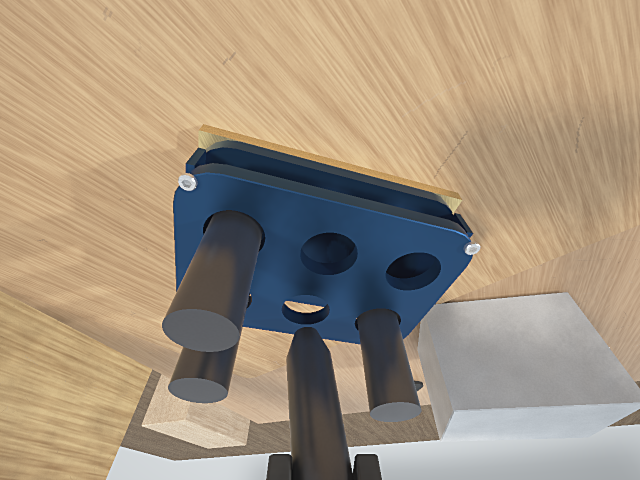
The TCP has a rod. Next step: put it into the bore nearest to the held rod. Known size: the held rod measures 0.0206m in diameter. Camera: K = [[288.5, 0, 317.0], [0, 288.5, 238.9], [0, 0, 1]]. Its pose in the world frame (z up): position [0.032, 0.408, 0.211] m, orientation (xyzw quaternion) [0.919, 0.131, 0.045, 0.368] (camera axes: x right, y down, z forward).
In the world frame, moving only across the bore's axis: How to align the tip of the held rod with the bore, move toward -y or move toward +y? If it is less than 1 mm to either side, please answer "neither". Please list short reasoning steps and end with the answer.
Move to the right ≈ -0.4 mm, along [0.97, 0.23, -0.02]
Move further from the camera ≈ -8.0 mm, along [0.23, -0.97, 0.07]
y: -0.4 × 0.23 + -8.0 × -0.97 = 7.7 mm
=> +y
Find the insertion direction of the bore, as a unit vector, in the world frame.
[0.00, -0.08, -1.00]
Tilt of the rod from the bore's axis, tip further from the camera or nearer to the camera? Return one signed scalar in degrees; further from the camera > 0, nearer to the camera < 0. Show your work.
If it were straight, the rod would be seen about 58° from end-on
It's seen about 57° from end-on
Its back end leans 58 - 57 = 1° nearer to the camera, so its tip points further from the camera
=> 1
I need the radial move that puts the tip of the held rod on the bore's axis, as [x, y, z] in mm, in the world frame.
[-2.3, 7.6, -0.6]
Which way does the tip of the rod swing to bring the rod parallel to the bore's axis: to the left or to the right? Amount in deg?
7° right
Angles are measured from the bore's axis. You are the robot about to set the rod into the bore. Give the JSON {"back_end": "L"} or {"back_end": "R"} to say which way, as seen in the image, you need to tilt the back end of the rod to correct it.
{"back_end": "L"}
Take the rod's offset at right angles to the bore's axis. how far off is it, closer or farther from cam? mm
farther, 8.0 mm
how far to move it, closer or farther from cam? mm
closer, 8.0 mm
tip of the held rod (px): [305, 333]
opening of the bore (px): [305, 310]
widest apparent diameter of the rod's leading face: 24 px
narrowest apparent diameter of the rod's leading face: 13 px
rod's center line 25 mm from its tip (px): [312, 385]
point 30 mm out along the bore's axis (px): [304, 370]
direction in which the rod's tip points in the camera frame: [-0.13, -0.63, 0.77]
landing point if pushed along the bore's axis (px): [306, 320]
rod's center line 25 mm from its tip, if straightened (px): [304, 386]
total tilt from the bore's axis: 7°
